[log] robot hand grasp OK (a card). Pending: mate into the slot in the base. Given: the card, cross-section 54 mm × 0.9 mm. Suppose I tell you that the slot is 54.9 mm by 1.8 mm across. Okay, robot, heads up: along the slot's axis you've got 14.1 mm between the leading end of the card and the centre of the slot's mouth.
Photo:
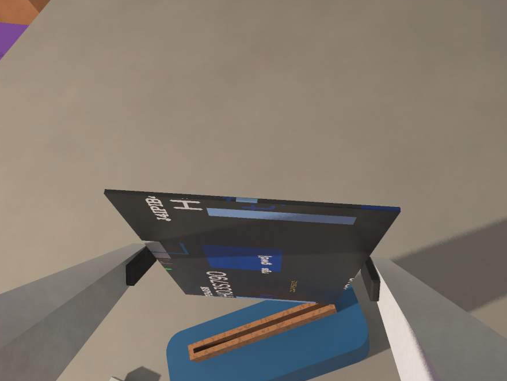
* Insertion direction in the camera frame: [0.21, 0.49, 0.84]
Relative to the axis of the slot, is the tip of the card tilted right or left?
Left
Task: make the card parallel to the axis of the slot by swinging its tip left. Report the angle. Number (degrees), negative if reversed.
-12
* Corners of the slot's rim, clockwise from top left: (194, 348), (326, 300), (327, 305), (195, 353)
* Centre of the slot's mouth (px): (260, 327)
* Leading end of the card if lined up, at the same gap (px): (251, 319)
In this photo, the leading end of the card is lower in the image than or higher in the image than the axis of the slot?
Higher
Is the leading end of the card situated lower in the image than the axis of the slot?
No
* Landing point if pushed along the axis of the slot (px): (268, 307)
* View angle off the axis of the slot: 17°
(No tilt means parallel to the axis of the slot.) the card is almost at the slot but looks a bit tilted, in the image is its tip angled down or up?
its tip is angled up.
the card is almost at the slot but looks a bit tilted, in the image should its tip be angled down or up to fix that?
its tip should be angled down.
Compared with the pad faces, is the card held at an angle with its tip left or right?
Left
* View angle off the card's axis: 12°
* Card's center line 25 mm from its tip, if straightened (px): (241, 279)
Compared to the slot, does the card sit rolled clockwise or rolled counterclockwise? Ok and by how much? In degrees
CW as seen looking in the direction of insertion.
21° clockwise
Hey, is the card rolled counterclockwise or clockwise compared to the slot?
Clockwise
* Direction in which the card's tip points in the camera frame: [0.00, 0.47, 0.88]
